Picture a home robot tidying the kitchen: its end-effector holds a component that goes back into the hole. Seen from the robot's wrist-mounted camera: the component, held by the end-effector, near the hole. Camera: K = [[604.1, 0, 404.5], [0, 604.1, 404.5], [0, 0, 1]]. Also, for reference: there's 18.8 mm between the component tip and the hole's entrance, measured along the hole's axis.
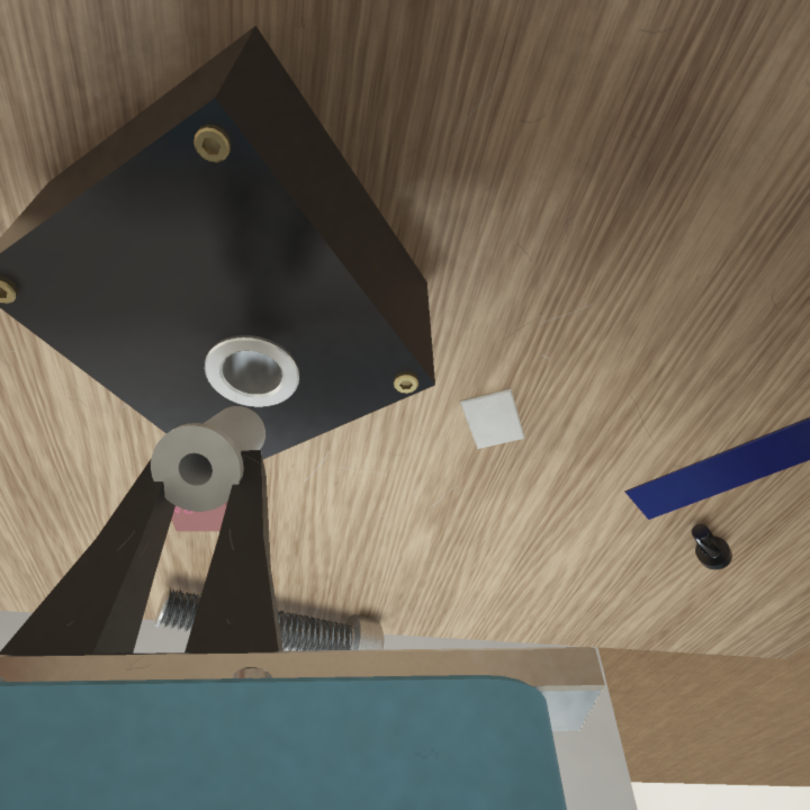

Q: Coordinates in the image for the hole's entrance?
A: [252, 375]
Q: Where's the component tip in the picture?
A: [238, 432]
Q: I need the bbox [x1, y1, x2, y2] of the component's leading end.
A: [212, 406, 265, 458]
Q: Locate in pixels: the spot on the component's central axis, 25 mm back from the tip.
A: [198, 467]
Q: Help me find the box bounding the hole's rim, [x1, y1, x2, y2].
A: [221, 352, 281, 396]
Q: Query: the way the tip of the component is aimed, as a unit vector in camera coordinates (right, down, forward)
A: [0.03, -0.21, 0.98]
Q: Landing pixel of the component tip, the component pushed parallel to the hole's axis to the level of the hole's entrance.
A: [252, 375]
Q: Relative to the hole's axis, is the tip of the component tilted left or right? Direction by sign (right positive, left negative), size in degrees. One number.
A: 13
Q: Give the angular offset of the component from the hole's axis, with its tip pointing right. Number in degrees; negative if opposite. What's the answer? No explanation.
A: 13
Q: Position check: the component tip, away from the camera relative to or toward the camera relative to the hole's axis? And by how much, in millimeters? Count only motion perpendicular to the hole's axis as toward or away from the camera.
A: 0.0 mm
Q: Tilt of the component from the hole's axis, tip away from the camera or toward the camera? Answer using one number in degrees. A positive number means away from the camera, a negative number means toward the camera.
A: 31
